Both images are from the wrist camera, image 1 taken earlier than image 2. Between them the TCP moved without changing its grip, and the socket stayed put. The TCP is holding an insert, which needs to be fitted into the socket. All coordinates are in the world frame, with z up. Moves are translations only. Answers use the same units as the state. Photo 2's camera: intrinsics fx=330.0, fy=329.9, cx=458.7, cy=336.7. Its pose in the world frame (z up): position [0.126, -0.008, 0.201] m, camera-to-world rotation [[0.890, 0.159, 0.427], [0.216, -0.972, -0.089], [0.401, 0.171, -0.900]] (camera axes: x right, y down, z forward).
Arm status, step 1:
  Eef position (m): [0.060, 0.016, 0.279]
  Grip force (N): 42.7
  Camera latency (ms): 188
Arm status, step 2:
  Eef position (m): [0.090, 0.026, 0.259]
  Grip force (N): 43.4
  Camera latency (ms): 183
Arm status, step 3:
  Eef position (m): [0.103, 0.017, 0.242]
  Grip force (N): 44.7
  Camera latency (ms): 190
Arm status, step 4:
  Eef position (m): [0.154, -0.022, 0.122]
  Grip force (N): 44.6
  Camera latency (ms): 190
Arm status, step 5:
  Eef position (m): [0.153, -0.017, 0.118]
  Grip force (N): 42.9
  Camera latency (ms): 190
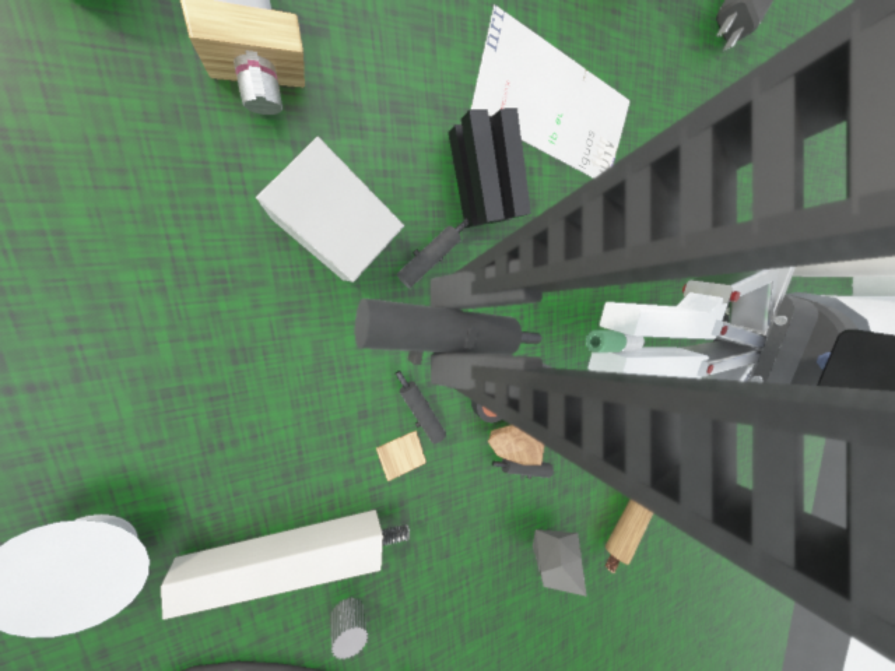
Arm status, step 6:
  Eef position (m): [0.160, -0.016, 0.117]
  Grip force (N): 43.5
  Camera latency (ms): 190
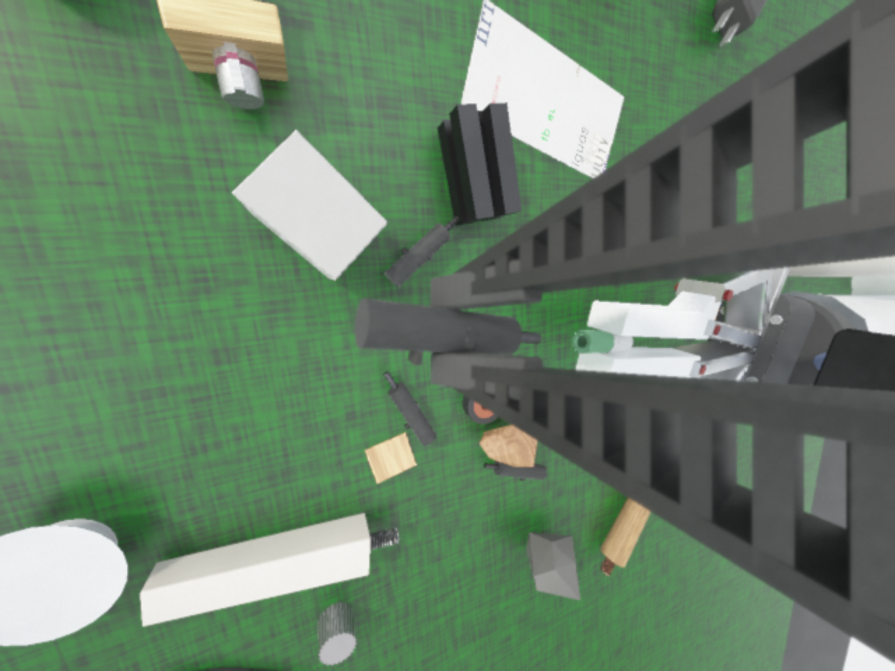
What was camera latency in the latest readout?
190 ms
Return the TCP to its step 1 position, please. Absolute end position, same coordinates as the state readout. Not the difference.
[0.060, 0.016, 0.279]
